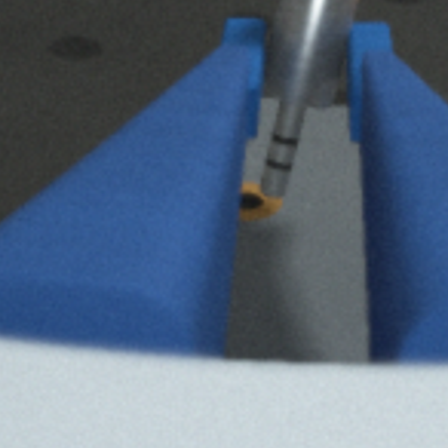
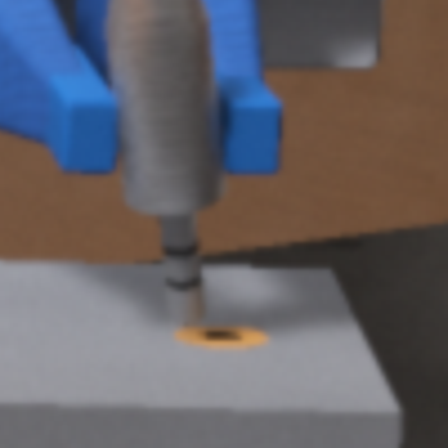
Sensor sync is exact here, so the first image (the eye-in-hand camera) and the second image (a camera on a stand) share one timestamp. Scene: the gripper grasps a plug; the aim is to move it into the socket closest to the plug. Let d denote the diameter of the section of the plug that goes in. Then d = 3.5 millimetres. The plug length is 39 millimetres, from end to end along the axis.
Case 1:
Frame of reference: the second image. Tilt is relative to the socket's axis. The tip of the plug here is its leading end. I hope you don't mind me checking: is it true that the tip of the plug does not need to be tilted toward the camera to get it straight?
No
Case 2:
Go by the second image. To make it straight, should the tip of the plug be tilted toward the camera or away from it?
The tip should be tilted 18° toward the camera.
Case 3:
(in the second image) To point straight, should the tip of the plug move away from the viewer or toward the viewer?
toward
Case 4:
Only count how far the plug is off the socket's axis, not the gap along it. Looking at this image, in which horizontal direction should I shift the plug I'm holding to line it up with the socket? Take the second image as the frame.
To the right.
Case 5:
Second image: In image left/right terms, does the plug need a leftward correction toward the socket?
No
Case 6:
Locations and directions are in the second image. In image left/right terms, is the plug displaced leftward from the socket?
Yes
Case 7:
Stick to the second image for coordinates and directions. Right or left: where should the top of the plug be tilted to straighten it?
right
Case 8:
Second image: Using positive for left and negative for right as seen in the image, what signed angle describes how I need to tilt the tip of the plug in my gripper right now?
7°
